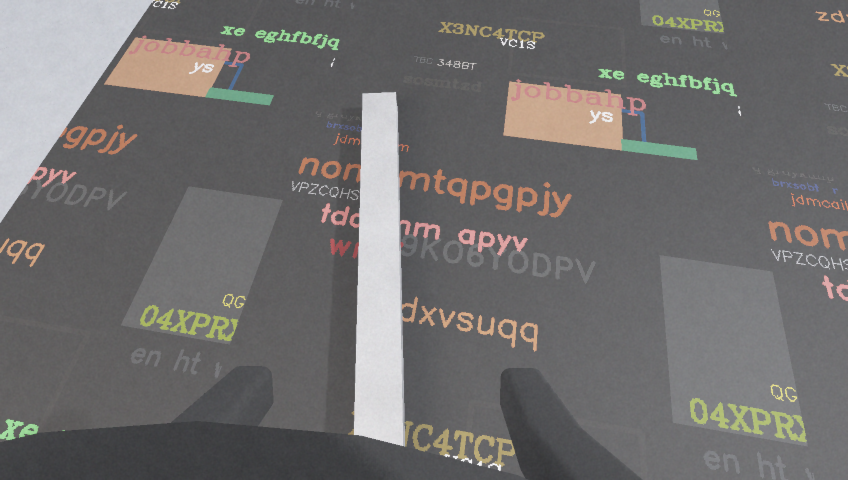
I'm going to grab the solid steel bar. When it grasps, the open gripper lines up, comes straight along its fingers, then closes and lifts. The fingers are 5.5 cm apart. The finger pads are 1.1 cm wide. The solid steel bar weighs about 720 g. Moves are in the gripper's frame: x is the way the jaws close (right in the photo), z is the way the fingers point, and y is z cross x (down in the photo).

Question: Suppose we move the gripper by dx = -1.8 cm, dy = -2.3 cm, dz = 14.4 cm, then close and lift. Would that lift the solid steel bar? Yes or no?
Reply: Yes

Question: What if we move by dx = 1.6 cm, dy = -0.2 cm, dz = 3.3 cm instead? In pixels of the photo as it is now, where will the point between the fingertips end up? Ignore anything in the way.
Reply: (446, 332)

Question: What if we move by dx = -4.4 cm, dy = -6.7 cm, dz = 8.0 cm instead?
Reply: (296, 133)
